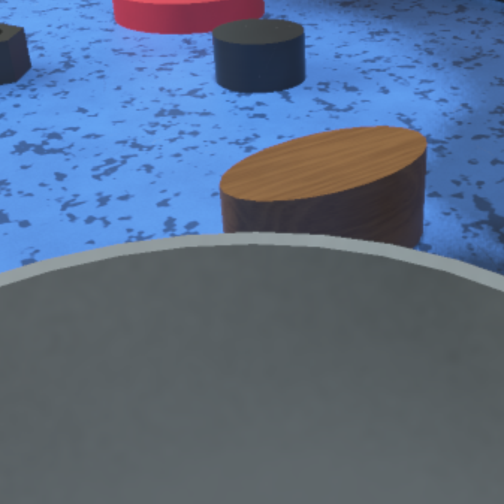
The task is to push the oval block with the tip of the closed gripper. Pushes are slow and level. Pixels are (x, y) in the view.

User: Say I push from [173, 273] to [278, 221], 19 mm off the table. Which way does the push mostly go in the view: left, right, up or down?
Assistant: right

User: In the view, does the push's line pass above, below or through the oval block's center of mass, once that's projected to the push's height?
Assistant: Through it

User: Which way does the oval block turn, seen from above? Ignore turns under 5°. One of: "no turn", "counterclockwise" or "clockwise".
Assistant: no turn
